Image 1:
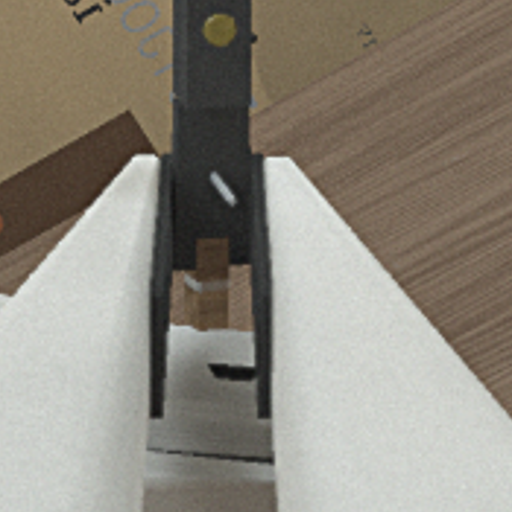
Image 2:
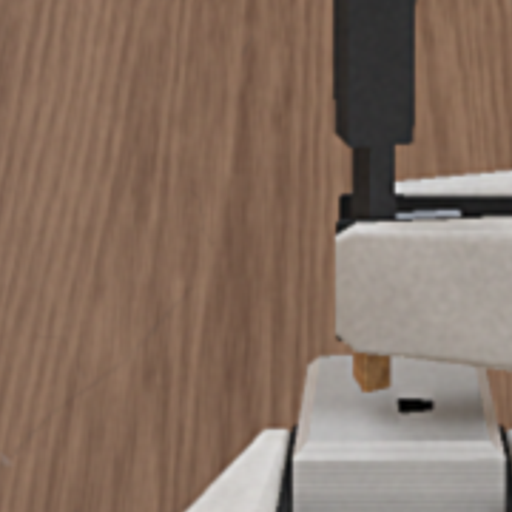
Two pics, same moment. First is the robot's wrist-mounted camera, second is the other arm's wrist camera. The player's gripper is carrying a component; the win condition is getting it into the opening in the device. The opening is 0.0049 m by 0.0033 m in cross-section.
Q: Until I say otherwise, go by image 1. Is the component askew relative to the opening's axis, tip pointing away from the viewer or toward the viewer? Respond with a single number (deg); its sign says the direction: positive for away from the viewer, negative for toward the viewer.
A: +1
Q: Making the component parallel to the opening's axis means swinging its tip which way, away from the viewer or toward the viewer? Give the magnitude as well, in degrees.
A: toward, 1°
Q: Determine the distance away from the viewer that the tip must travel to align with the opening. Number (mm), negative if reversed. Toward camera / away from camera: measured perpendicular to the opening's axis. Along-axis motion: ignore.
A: -3.8
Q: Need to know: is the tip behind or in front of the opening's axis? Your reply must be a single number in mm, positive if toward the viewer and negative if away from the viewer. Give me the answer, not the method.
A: -3.8
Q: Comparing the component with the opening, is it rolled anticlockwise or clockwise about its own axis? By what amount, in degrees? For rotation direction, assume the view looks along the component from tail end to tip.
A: anticlockwise, 14°
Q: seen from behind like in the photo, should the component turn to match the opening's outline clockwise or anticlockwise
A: clockwise
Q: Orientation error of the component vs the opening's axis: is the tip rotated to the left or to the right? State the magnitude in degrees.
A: right, 5°
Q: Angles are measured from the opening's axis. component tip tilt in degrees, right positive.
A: 5
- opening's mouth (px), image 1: [233, 372]
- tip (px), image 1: [209, 324]
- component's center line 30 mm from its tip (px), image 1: [211, 20]
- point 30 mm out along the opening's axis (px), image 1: [268, 65]
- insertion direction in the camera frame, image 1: [-0.10, 0.96, 0.25]
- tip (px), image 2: [372, 383]
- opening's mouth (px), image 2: [415, 405]
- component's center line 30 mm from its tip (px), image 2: [373, 51]
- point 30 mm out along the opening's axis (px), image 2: [416, 77]
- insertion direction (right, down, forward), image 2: [0.00, 0.97, 0.23]
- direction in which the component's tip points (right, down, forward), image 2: [-0.01, 0.95, 0.31]
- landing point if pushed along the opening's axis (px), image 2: [372, 413]
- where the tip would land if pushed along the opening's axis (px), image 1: [207, 352]
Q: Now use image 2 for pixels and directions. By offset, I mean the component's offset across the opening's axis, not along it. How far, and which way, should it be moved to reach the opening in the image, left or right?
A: 3.9 mm right
